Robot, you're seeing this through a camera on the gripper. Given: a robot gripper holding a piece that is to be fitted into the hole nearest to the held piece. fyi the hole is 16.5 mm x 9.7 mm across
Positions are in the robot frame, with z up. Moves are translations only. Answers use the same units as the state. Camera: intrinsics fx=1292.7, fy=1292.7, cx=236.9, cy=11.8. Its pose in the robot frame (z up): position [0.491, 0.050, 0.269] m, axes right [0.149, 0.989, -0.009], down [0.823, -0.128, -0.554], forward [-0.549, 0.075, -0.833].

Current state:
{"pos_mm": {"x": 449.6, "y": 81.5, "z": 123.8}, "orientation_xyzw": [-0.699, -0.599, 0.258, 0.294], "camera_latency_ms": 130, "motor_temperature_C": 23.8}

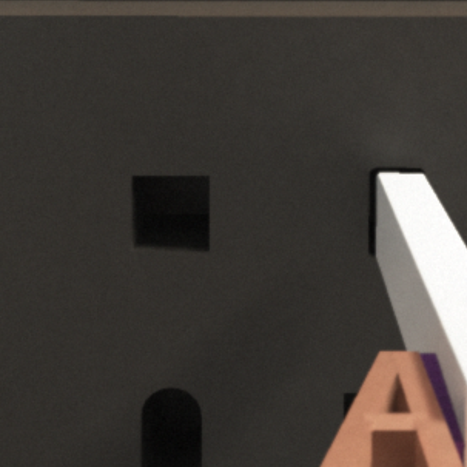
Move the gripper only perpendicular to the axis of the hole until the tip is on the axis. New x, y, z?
{"x": 450.3, "y": 81.4, "z": 123.3}

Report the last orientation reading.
[-0.699, -0.599, 0.258, 0.294]
